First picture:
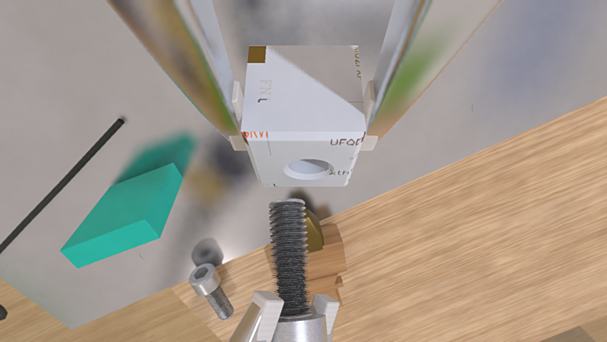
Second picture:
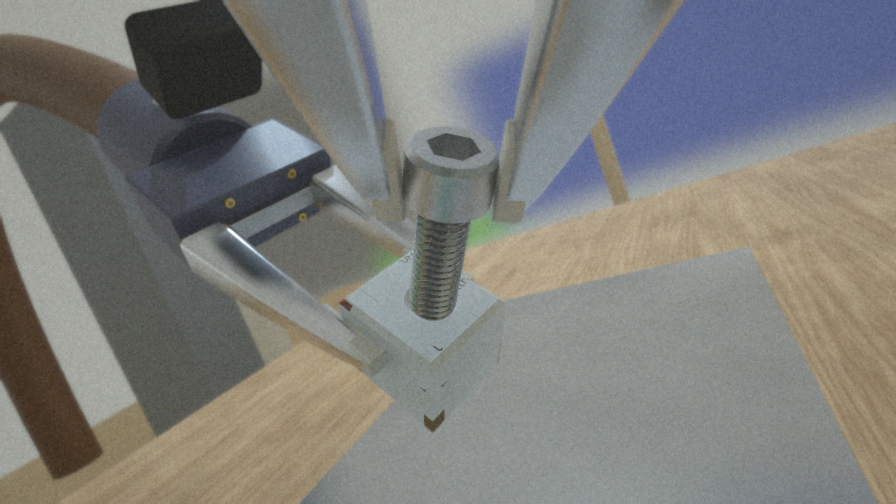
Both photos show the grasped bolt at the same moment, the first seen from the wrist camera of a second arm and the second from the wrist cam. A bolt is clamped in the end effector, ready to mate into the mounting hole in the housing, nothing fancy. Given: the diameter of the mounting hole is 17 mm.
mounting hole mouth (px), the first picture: (308, 170)
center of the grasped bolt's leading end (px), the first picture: (286, 202)
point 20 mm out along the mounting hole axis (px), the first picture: (309, 217)
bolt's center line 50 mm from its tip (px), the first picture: (294, 334)
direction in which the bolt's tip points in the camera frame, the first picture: [-0.07, -0.94, 0.34]
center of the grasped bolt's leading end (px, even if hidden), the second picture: (432, 304)
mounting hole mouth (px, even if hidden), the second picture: (431, 298)
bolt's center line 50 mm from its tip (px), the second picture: (449, 178)
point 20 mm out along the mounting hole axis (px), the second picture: (431, 259)
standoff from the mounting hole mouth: 11.2 mm
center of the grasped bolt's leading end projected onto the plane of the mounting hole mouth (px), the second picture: (432, 325)
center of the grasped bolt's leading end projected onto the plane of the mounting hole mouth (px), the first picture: (287, 178)

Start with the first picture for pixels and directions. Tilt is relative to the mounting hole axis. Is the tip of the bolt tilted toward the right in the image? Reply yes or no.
no

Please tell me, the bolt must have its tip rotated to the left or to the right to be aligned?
To the right.

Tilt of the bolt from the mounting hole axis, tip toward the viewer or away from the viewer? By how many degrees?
toward, 4°

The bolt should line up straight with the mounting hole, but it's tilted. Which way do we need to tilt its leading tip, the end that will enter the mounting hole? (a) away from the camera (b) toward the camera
a

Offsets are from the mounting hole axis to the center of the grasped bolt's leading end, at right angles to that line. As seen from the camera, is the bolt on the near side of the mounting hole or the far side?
far

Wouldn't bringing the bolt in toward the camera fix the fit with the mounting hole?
Yes

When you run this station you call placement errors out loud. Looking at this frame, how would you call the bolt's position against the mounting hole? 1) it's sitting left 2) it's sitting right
1

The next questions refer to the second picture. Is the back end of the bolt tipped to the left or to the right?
right

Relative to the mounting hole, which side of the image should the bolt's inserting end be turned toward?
Right
